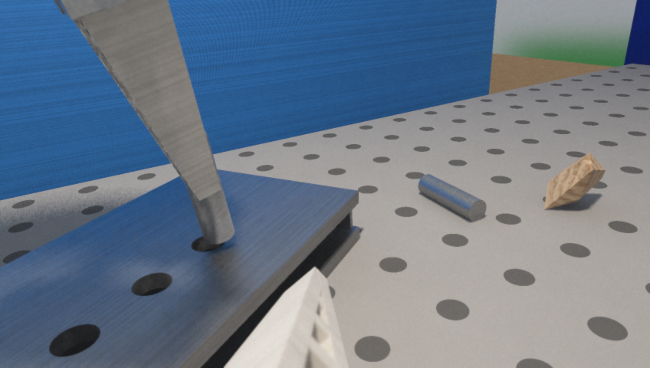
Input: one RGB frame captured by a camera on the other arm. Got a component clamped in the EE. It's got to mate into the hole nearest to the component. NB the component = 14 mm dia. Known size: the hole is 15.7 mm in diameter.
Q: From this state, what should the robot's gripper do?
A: Tilt the component's rear end 5.9 degrees right and 8.0 degrees away from the camera, pivoting on its lower end. Shift the component 5.3 mm left and 2.0 mm away from the camera. Then guide it straight in.
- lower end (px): (219, 234)
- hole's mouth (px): (208, 242)
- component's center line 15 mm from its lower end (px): (211, 207)
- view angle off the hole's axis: 61.4 degrees
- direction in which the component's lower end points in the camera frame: [0.11, 0.83, 0.54]
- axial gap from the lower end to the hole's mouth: 4.4 mm
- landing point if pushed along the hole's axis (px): (220, 242)
